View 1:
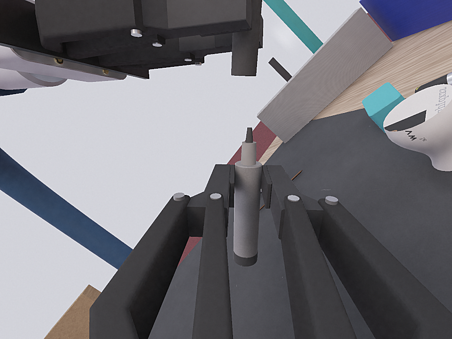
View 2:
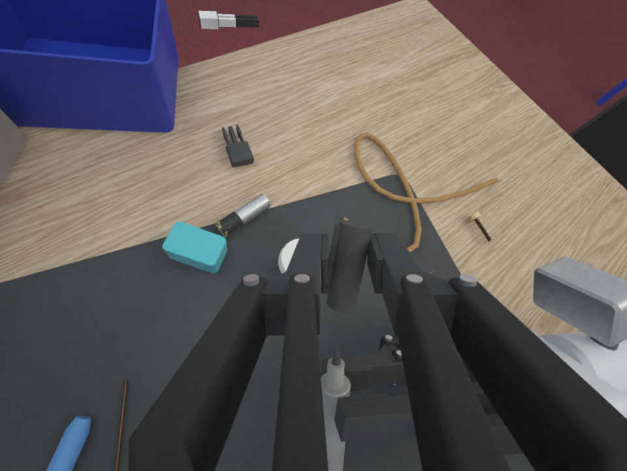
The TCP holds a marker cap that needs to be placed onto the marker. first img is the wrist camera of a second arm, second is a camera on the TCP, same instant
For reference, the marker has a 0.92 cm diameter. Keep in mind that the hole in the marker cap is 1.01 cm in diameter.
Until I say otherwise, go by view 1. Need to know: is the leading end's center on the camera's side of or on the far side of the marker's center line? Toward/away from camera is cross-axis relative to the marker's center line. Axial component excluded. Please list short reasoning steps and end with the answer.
View 1: leading end at (243, 75), marker at (249, 127)
View 2: leading end at (341, 305), marker at (337, 348)
Let g be the gap along the axis, d the offset away from view 1's camera, and s the offset to the right in view 1
s ≈ -4.3 mm
In view 1 it looks 27.4 mm out along the axis: 0.99 g + 0.11 d = 27.4
In view 2 it looks 0.4 mm across the axis (right is positive): -0.95 d - 0.3 s = 0.4
Solving: g = 27.6 mm, d = 0.9 mm
=> Far side
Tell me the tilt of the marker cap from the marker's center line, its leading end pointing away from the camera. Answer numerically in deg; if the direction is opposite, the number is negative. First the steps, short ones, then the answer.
If it were straight, the marker cap would be seen about 96° from end-on
It's seen about 89° from end-on
Its rear end leans 96 - 89 = 7° towards the camera, so its leading end points away from the camera
=> 7
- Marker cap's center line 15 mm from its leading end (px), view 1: (245, 44)
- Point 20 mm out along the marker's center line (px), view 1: (251, 90)
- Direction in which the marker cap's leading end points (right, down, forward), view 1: [-0.03, 0.91, 0.41]
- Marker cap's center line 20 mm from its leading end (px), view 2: (348, 264)
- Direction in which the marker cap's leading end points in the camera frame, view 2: [-0.15, 0.95, 0.26]
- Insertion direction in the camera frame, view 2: [-0.03, 0.95, 0.32]
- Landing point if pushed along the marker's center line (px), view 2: (337, 355)
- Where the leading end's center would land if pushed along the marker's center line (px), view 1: (242, 127)
